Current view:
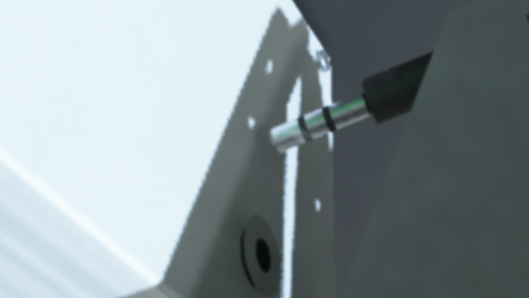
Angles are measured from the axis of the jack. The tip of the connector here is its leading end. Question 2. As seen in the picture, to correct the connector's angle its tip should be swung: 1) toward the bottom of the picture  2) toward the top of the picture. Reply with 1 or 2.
2
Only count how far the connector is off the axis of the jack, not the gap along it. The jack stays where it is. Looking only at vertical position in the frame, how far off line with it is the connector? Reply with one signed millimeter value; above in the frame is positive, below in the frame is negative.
+13.3 mm
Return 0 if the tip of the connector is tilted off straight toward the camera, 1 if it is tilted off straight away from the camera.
0
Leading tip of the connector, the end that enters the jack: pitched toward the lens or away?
Toward the lens
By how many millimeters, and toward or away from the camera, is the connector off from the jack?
7.3 mm away from the camera.
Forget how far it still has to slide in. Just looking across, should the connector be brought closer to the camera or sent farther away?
closer
